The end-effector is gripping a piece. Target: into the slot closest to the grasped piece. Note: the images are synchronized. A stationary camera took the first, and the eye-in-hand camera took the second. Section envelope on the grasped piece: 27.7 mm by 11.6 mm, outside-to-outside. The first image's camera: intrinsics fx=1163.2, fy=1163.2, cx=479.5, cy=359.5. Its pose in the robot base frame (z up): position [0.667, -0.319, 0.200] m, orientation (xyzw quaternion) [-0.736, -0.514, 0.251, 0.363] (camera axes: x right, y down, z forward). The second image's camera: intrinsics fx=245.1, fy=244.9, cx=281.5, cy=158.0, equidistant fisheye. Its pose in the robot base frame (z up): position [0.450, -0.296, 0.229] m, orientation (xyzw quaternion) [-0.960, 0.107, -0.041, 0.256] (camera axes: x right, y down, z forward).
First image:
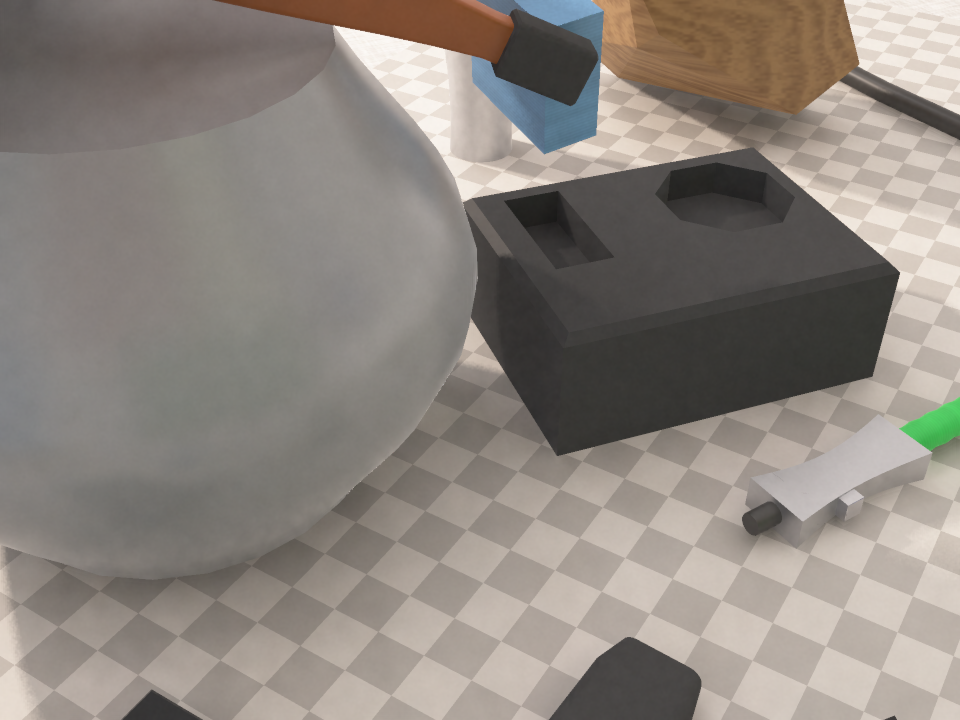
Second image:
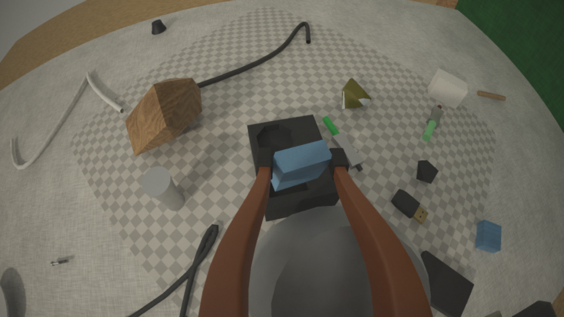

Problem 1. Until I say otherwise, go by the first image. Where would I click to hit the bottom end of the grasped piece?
[532, 108]

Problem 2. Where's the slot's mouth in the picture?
[557, 228]

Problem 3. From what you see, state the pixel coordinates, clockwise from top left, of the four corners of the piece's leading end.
[472, 82], [522, 65], [596, 135], [544, 154]

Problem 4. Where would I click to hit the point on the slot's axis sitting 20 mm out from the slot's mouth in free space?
[561, 142]

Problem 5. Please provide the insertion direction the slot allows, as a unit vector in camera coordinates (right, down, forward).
[0.00, 0.79, 0.61]

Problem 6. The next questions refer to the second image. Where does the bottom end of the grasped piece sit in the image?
[293, 175]

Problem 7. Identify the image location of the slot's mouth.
[288, 185]

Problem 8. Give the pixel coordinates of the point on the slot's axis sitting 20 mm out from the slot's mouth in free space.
[289, 172]

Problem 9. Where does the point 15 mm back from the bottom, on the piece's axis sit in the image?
[299, 164]

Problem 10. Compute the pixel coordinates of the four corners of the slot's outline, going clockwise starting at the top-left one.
[265, 181], [305, 173], [310, 189], [269, 198]

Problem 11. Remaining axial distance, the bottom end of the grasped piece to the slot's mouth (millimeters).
28.7 mm

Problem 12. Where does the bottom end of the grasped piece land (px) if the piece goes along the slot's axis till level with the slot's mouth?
[290, 194]

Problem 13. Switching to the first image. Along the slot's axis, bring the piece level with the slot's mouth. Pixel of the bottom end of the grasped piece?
[528, 234]

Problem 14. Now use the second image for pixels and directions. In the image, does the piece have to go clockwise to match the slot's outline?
Yes.

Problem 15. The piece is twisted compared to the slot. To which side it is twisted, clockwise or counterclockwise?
Counterclockwise

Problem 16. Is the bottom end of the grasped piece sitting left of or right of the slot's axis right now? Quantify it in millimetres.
2.7 mm right

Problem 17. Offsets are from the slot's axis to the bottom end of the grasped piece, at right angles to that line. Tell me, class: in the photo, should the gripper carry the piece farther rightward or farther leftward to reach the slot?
It should carry it farther leftward.

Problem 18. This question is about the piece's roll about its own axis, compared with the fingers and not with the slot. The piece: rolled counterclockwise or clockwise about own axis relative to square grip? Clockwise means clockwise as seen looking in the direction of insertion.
Counterclockwise

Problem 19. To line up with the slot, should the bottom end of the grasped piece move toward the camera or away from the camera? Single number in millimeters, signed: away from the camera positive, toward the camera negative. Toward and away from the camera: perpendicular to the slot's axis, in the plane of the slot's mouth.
6.2

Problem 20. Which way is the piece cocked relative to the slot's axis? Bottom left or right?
Left

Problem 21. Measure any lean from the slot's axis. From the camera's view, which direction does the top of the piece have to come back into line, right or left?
Left
